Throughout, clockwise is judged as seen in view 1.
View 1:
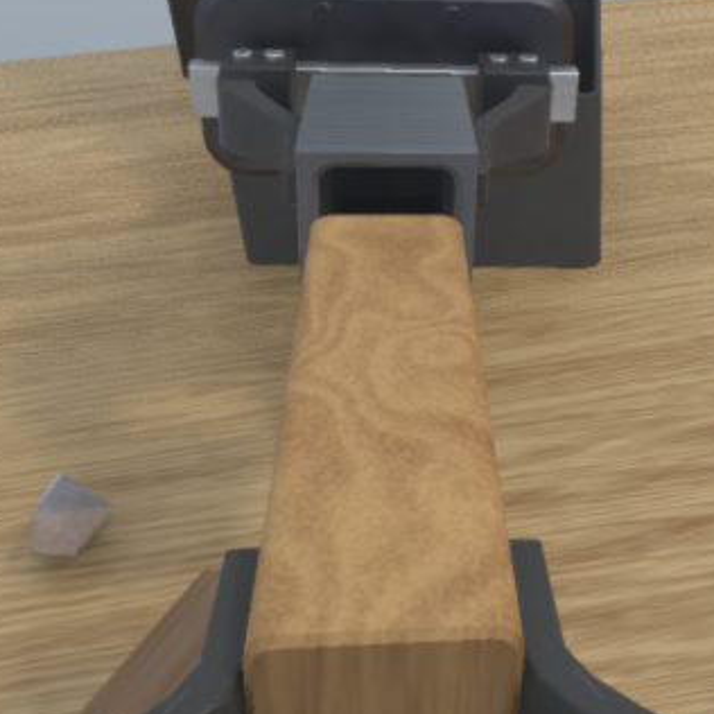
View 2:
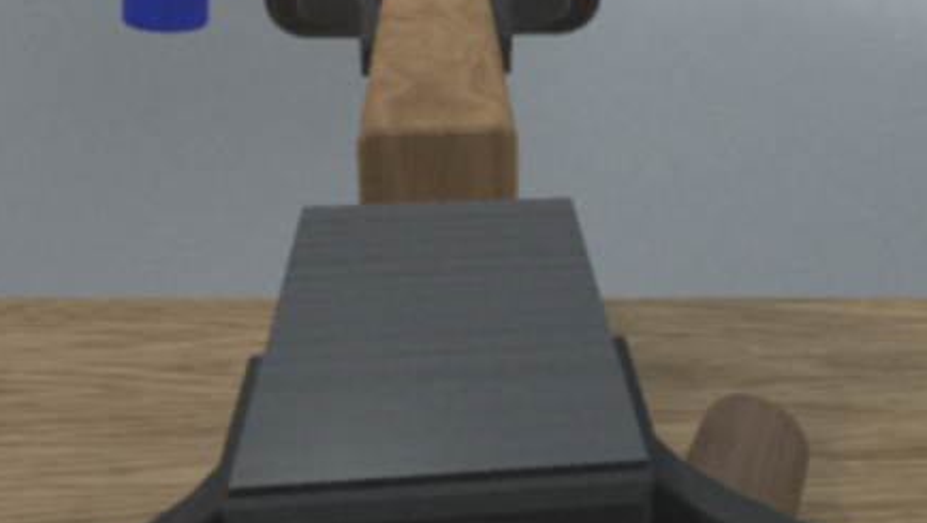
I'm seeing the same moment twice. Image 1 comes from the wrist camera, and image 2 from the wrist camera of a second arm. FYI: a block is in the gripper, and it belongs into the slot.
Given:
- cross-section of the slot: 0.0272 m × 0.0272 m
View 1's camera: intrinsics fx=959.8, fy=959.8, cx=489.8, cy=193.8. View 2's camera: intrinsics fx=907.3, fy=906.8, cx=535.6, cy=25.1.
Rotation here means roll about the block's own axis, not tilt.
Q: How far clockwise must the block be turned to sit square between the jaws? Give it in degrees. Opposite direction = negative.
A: 0
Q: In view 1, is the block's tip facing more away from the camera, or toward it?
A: Away
